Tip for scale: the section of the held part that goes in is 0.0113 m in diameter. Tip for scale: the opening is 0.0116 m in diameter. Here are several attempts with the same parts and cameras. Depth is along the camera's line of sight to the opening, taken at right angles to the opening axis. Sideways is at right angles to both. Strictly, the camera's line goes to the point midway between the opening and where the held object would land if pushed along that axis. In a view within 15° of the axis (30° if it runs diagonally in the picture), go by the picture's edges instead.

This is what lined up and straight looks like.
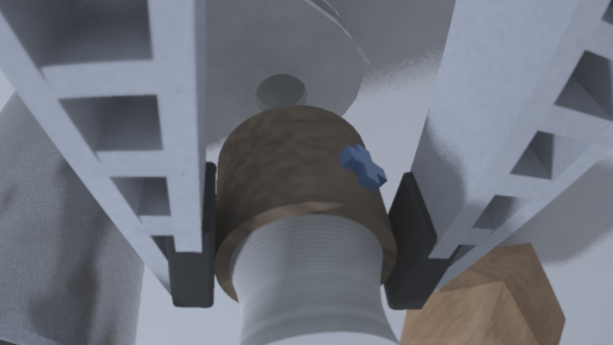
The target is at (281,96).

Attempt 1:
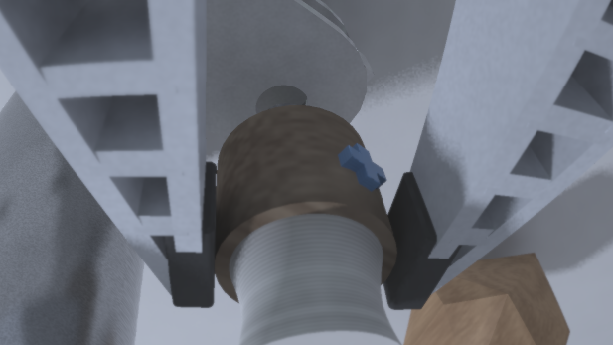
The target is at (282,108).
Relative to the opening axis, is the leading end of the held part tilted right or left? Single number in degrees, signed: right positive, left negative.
0
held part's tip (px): (285,125)
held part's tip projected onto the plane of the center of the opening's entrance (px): (282,108)

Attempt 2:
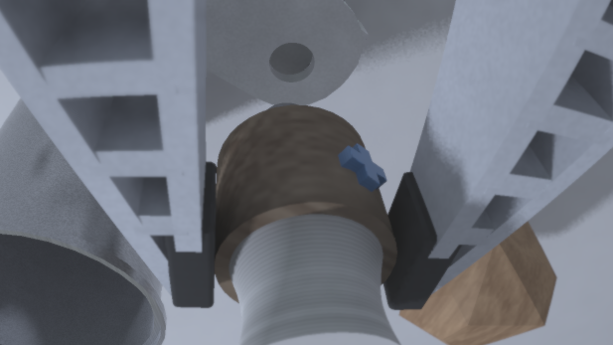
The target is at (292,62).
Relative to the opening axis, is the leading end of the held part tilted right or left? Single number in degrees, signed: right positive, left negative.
0
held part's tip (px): (285,124)
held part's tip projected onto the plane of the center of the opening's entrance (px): (275,62)

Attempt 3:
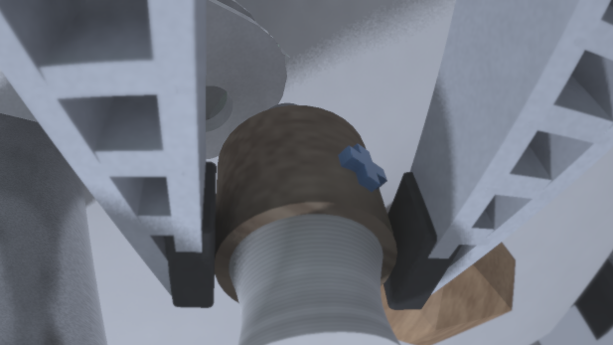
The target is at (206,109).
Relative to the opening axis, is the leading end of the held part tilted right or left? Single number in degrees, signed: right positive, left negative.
15
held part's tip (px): (286,125)
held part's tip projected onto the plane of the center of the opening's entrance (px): (270,102)

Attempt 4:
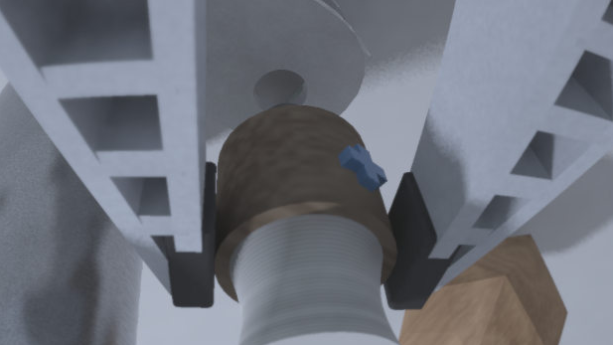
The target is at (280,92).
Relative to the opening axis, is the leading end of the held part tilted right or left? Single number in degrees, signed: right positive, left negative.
1
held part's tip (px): (286,125)
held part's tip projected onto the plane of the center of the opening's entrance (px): (281,102)

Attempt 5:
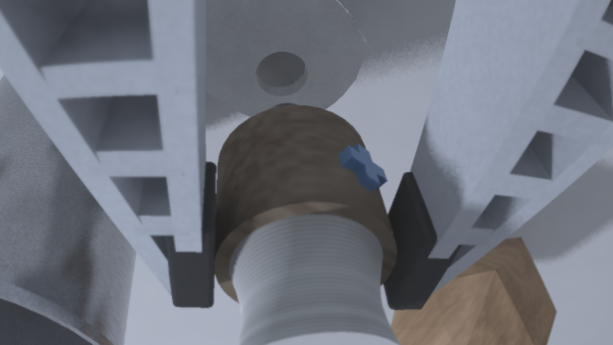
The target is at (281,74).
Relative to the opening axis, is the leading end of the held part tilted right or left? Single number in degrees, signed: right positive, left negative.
0
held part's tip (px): (286,125)
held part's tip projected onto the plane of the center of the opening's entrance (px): (280,88)

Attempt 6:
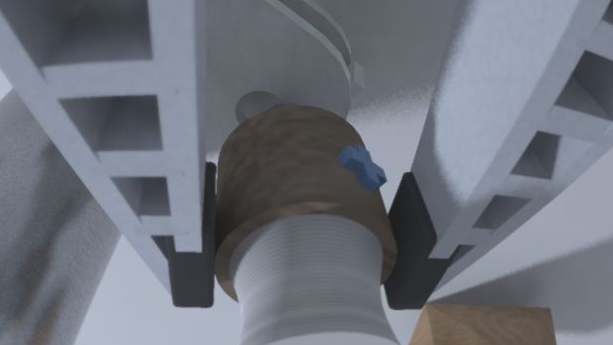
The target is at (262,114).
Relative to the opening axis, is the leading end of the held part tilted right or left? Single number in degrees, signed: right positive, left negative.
-12
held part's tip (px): (286,125)
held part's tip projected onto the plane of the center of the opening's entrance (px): (287,117)

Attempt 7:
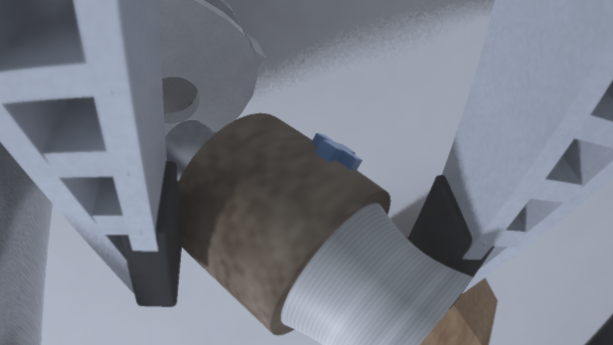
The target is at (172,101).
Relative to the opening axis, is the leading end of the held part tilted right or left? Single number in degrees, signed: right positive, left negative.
-33
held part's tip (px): (182,146)
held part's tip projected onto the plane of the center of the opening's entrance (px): (176,105)
